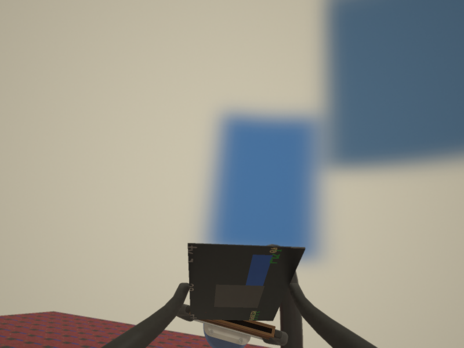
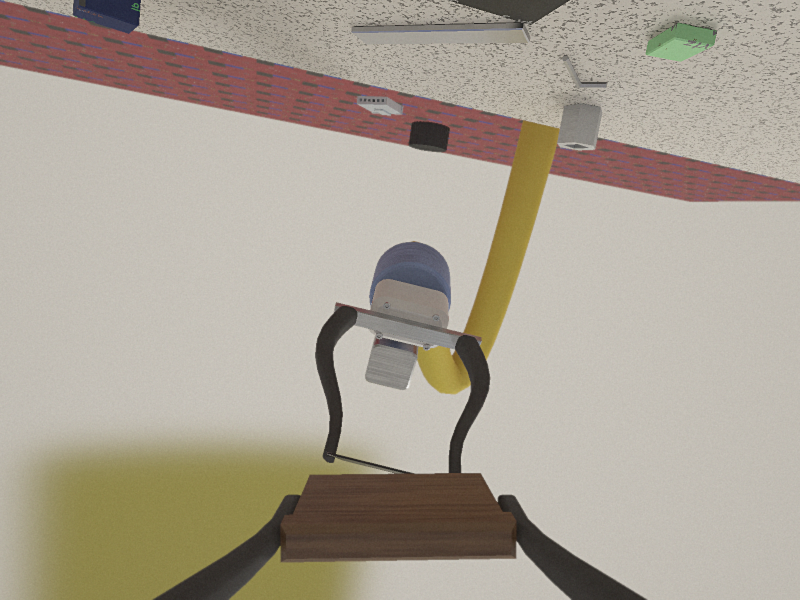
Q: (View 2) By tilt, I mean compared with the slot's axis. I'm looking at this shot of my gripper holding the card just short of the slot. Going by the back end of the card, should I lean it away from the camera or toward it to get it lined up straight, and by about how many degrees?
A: Toward the camera, 19°
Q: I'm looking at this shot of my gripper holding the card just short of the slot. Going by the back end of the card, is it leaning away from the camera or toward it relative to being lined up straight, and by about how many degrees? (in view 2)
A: Away from the camera, 19°
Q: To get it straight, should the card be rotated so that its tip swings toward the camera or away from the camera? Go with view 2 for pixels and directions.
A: Away from the camera
